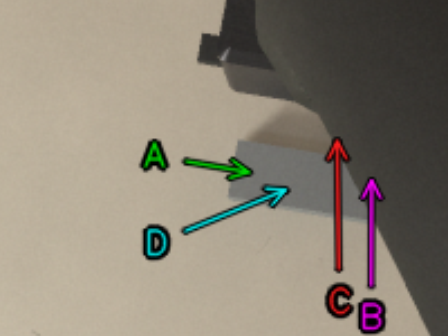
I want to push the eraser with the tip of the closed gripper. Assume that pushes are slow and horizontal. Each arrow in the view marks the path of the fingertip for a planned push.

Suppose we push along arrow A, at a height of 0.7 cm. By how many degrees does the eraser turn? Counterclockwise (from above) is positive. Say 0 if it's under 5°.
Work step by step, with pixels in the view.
The push goes from (185, 161) to (248, 172).
In the view, it goes mostly right.
The center of mass is at (304, 182).
The push's line passes through the center of mass.
Pushing right, through the center of mass, slides it with almost no turn.
Answer: 0
